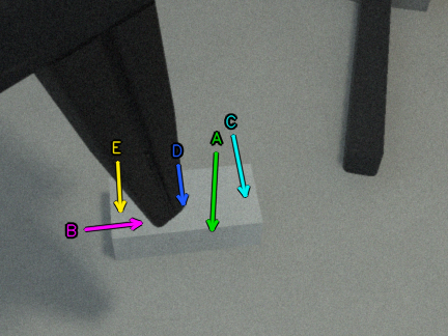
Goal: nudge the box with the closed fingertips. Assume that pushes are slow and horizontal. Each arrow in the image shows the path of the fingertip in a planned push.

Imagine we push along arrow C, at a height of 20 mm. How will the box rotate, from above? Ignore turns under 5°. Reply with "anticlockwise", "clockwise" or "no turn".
clockwise
